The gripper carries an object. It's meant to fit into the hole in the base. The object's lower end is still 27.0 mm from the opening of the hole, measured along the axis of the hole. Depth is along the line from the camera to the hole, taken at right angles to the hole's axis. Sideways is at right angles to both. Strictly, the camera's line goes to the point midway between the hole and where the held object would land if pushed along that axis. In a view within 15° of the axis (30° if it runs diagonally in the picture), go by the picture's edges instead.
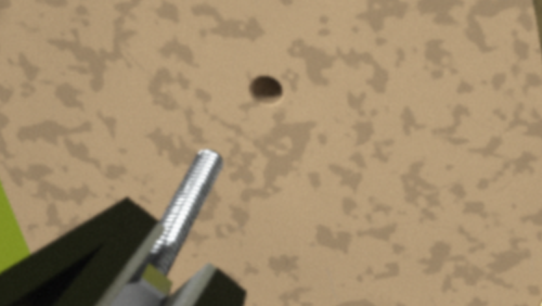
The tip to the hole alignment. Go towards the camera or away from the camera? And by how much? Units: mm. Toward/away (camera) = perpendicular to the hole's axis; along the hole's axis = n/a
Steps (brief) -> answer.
Tip at (210, 160), hole at (266, 90)
Gap along the axis ≈ 27.0 mm
Pushed straight in, it lands at (273, 79)
Its miss has a component of 13.3 px towards the camera
Scale that way ≈ 5.35 px/mm
Offset = 13.3 / 5.35 = 2.5 mm
So: Away, 2.5 mm
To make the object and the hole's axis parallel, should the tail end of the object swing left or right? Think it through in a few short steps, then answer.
Tip at (210, 160)
20 mm back along its center line: (162, 249)
If it were straight, that would be at (148, 239)
The difference has a component of 17.2 px right
At about 8.45 px/mm, that's 17.2 / 8.45 = 2.0 mm
Its tail end leans asin(2.0 / 20) = 6° that way, so its tip points left
So: Left
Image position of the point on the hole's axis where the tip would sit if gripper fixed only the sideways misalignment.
(202, 173)
